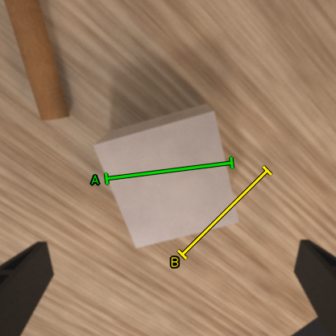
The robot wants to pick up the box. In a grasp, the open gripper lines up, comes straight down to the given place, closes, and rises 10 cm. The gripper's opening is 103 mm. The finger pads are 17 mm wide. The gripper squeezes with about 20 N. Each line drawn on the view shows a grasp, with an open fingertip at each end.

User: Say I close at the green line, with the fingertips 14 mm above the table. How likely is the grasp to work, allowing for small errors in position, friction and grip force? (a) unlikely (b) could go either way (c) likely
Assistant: c
